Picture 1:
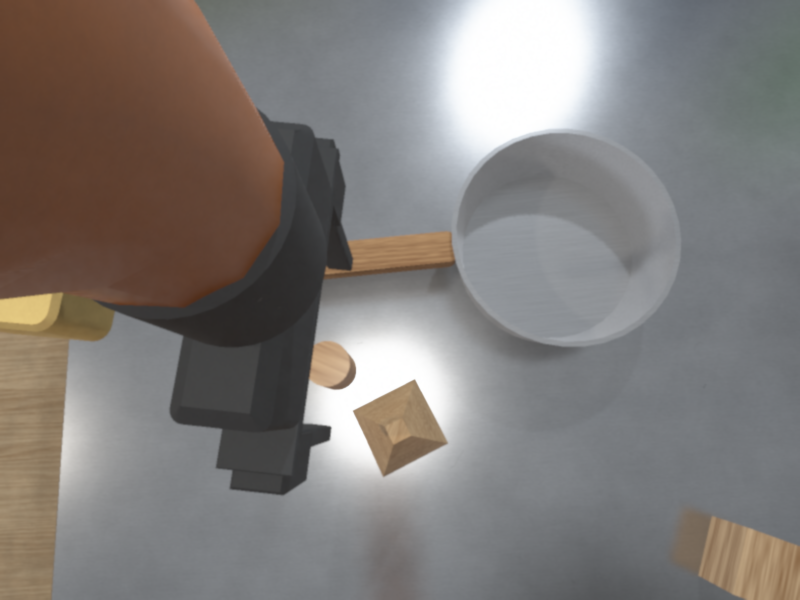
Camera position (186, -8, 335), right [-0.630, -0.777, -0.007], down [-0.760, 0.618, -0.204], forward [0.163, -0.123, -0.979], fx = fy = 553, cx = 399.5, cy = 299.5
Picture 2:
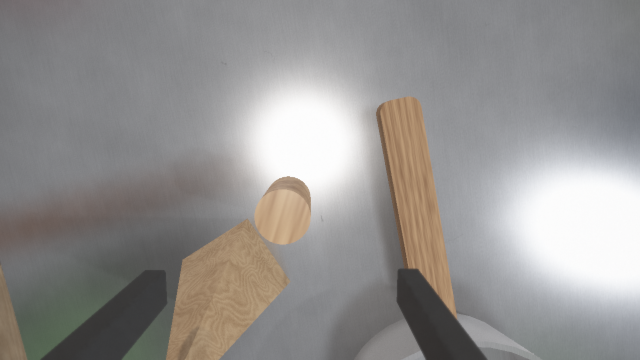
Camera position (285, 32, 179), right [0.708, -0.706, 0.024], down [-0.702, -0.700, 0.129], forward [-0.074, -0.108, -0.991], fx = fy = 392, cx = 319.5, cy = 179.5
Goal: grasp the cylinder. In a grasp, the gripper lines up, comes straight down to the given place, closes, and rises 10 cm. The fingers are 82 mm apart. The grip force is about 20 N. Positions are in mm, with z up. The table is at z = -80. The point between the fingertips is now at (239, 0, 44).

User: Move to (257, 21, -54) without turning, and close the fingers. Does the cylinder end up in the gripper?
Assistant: No.

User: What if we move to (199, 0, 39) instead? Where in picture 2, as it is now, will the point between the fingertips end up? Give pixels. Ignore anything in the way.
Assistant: (210, 352)

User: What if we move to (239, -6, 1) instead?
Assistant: (298, 257)

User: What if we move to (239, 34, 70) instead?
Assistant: (189, 241)

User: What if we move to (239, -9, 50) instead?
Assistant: (299, 308)
